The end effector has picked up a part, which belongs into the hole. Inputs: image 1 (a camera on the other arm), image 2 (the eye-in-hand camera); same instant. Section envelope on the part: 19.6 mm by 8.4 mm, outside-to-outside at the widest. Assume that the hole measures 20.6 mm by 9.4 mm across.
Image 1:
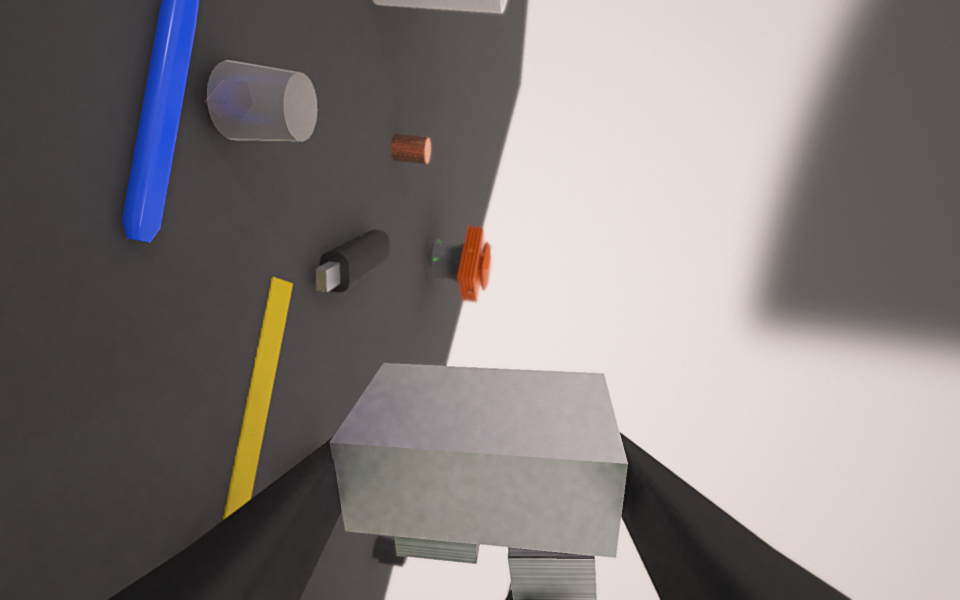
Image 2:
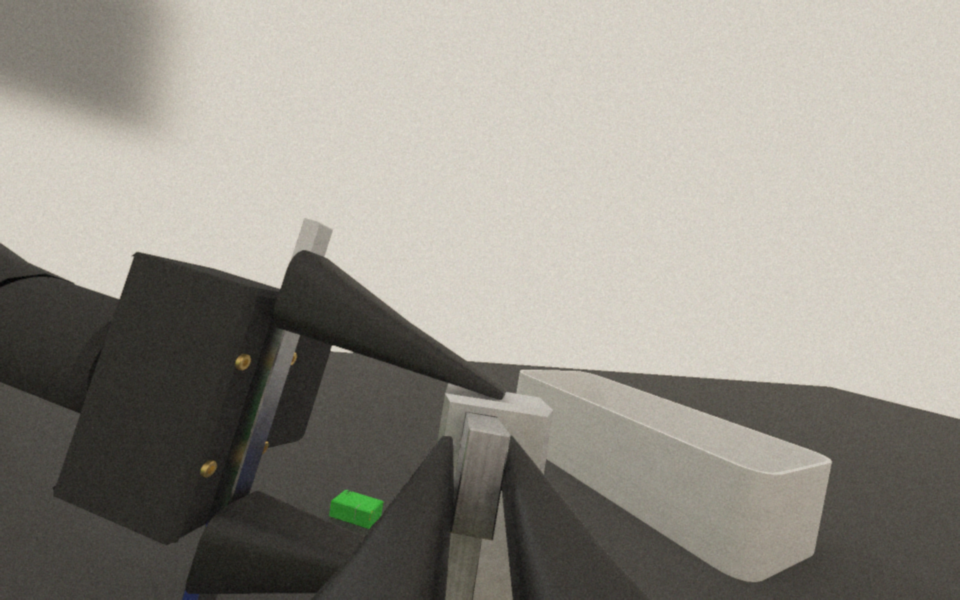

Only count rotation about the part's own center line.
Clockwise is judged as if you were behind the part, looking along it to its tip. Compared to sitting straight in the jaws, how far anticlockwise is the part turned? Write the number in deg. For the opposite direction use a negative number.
-11.2
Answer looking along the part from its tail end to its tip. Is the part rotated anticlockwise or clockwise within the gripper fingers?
Clockwise
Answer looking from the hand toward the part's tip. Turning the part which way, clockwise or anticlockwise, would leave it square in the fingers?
Anticlockwise
